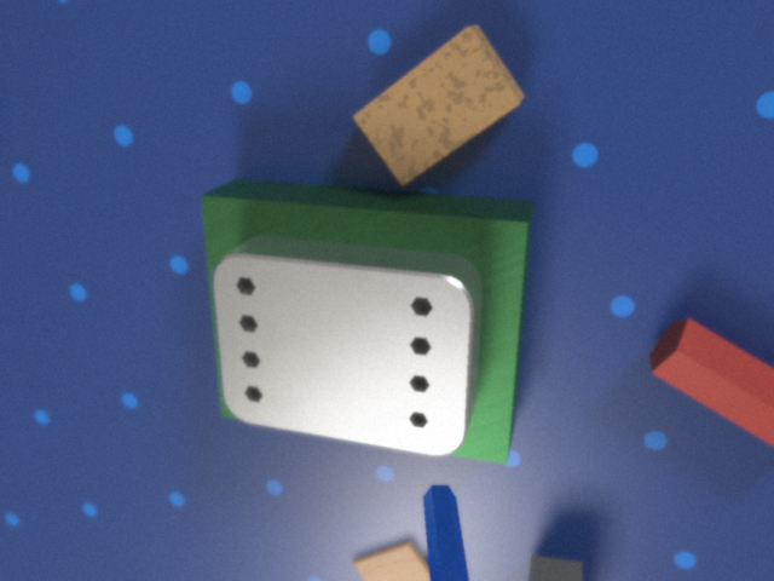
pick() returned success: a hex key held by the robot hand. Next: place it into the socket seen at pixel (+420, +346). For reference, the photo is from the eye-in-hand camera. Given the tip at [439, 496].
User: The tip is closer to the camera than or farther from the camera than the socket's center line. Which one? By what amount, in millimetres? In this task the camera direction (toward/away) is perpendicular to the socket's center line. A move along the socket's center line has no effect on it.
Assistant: 12.0 mm closer
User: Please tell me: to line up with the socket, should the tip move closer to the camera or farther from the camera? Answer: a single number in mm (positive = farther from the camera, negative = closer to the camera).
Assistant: 12.0
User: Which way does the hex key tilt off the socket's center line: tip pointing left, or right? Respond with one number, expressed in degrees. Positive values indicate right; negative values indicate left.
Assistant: -14
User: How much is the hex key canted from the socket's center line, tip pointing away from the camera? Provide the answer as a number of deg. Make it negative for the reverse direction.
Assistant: 7
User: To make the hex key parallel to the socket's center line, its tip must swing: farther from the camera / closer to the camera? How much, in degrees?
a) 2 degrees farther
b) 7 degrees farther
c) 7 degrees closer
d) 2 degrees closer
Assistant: c
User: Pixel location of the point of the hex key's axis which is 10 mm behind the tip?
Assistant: [444, 538]
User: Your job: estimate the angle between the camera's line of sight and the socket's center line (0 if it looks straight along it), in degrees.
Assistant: 29
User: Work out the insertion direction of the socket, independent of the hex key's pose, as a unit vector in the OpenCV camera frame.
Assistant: [0.27, -0.36, 0.89]
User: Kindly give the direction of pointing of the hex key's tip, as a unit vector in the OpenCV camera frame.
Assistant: [0.00, -0.34, 0.94]
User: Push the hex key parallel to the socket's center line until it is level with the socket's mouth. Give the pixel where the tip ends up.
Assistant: [492, 329]
